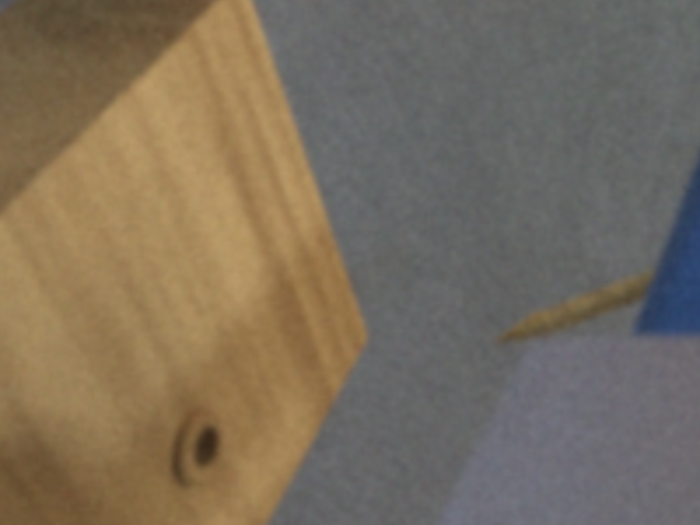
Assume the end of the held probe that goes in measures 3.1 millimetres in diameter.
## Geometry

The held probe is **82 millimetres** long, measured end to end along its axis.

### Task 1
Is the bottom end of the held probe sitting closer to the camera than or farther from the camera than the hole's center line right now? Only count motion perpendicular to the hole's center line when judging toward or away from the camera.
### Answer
Closer
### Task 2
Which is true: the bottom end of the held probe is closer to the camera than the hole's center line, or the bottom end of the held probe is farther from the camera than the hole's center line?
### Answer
Closer
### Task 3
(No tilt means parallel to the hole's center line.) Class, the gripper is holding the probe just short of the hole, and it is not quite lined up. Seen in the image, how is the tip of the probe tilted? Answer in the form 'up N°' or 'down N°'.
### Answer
down 21°
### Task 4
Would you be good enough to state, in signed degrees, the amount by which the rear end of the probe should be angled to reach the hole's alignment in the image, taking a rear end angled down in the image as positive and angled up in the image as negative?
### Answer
+21°
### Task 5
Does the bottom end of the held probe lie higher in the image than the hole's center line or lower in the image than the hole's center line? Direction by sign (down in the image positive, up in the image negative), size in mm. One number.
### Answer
-11.9
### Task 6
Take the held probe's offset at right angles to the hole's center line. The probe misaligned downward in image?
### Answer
No
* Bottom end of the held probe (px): (496, 341)
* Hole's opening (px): (206, 447)
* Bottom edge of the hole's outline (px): (202, 468)
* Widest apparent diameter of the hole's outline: 44 px
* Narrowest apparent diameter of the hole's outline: 23 px
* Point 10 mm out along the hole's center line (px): (294, 446)
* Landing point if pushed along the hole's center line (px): (176, 343)
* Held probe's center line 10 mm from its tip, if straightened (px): (584, 340)
